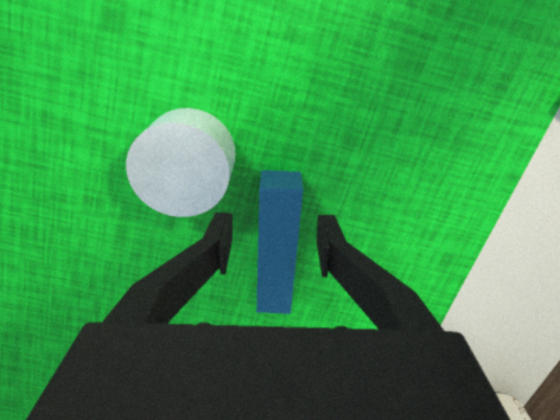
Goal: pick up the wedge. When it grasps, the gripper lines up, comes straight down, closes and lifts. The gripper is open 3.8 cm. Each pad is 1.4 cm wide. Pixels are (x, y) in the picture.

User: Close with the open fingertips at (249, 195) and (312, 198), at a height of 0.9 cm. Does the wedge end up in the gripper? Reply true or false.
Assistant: true
